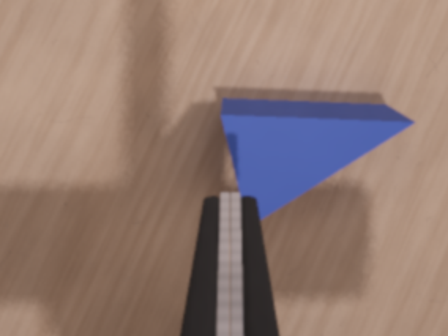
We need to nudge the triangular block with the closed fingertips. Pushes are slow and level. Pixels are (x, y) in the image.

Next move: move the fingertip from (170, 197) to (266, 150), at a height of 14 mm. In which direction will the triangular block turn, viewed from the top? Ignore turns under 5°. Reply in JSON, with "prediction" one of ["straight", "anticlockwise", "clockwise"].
{"prediction": "straight"}
